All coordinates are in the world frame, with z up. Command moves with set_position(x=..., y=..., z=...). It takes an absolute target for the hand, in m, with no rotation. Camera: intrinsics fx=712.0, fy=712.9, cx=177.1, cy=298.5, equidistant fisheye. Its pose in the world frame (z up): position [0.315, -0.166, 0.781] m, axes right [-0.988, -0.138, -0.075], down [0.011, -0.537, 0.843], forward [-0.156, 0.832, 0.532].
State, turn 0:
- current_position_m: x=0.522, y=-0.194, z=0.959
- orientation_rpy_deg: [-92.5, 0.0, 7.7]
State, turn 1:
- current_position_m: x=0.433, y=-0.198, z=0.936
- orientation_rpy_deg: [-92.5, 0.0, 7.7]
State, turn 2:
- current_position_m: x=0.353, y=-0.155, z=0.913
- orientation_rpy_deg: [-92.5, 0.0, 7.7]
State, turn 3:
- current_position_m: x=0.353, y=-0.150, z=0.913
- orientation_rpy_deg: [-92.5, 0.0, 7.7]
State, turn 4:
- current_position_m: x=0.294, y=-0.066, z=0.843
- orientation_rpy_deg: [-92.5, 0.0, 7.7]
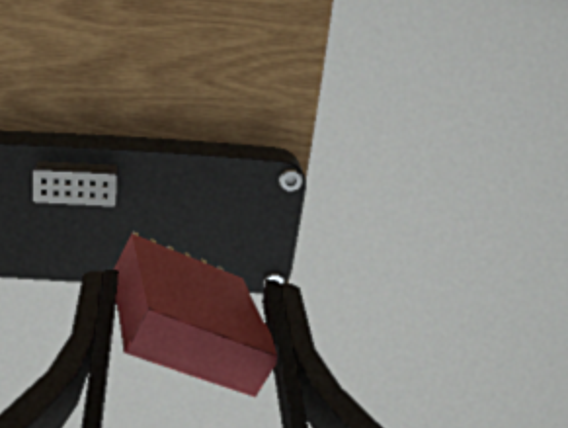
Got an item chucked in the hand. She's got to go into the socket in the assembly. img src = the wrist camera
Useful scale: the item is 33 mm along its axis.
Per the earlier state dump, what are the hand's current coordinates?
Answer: x=0.294, y=-0.066, z=0.843
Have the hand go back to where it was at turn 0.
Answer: set_position(x=0.522, y=-0.194, z=0.959)
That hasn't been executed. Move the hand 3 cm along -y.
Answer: set_position(x=0.294, y=-0.096, z=0.843)
